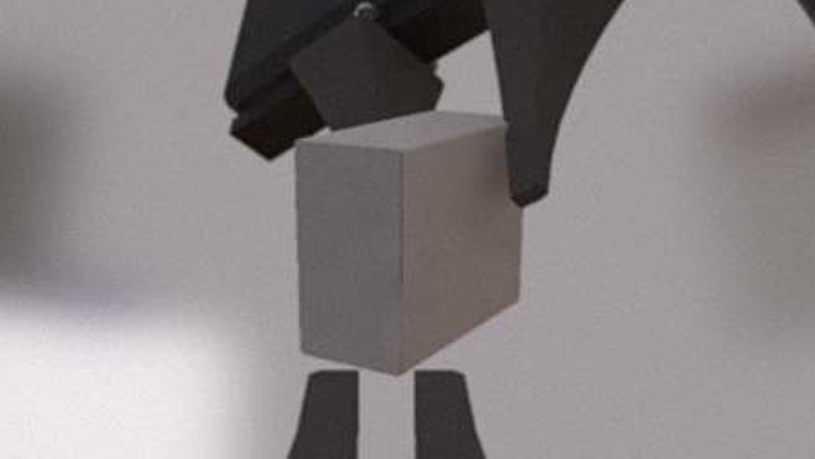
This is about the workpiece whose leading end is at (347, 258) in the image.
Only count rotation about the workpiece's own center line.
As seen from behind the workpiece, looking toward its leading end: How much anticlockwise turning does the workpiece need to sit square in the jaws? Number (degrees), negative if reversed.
-30

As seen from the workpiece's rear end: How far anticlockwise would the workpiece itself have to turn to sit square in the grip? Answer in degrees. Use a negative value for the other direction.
-30

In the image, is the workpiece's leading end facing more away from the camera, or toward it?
toward

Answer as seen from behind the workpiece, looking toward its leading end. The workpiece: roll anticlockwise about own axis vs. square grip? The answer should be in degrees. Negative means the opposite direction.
+30

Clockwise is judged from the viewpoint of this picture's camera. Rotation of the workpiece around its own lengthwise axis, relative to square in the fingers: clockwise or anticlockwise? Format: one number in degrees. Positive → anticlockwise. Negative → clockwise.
-30
